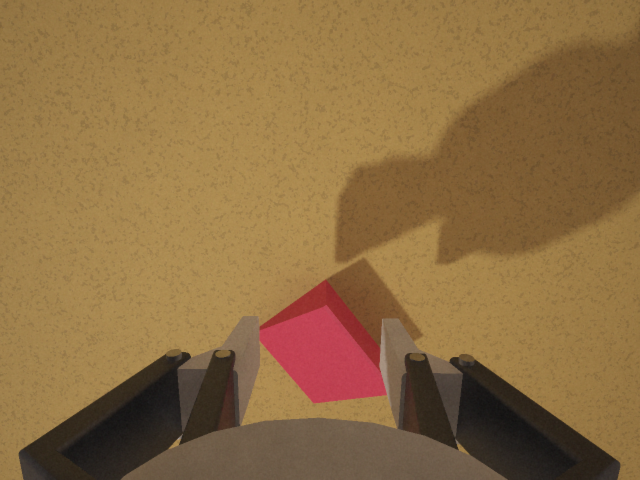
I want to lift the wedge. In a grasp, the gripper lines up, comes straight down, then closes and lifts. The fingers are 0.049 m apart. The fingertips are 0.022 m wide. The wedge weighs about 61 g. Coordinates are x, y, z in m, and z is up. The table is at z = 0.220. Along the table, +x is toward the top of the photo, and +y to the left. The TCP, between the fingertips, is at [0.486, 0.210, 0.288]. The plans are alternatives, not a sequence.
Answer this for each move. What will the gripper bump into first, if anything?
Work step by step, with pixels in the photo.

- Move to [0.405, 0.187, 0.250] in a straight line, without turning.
Path of the gripper's tip: [320, 342] to [361, 444]
Height above the table: 0.068 m to 0.030 m
Nothing is in the way.
Answer: Nothing

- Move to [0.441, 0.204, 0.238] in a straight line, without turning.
Path of the gripper's tip: [320, 342] to [330, 373]
Height above the table: 0.068 m to 0.018 m
After 0.042 m, a finger hits the wedge at [375, 372].
Answer: The wedge

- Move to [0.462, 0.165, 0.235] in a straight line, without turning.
Path of the gripper's tip: [320, 342] to [400, 336]
Height above the table: 0.068 m to 0.015 m
After 0.046 m, a finger hits the wedge at [326, 318].
Answer: The wedge

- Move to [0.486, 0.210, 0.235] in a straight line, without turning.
Path of the gripper's tip: [320, 342] to [320, 294]
Height above the table: 0.068 m to 0.015 m
Nothing is in the way.
Answer: Nothing

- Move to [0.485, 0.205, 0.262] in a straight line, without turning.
Path of the gripper's tip: [320, 342] to [329, 319]
Height above the table: 0.068 m to 0.042 m
Nothing is in the way.
Answer: Nothing
